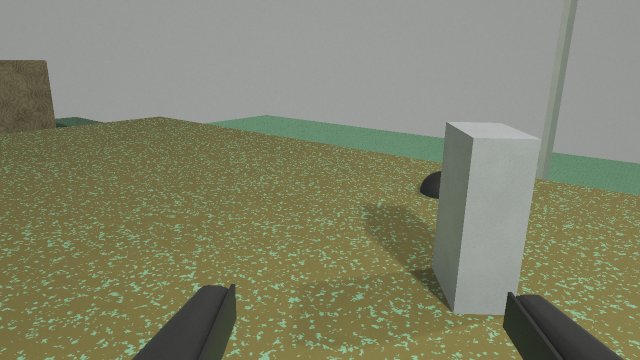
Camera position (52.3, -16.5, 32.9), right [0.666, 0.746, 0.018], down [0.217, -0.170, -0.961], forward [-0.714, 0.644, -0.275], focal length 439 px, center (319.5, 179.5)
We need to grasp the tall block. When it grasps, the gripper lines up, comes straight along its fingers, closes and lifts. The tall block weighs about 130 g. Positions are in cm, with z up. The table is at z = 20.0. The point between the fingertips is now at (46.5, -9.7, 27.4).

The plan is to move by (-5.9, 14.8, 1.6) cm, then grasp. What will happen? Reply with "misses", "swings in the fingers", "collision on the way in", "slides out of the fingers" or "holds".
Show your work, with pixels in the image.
Open fingertips: (417, 132) and (533, 134)
Their height above the table: 9.0 cm
Way in: clear.
The fingers overlap it by 3.0 cm from their tips.
Width at the pads: 3.1 cm
Once gripped, the pads press on it head-on.
Weight: about 130 g
Center of mass: (478, 213)
The pads can hold that.
Answer: holds

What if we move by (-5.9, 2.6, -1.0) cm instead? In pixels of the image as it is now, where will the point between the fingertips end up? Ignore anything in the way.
(296, 237)
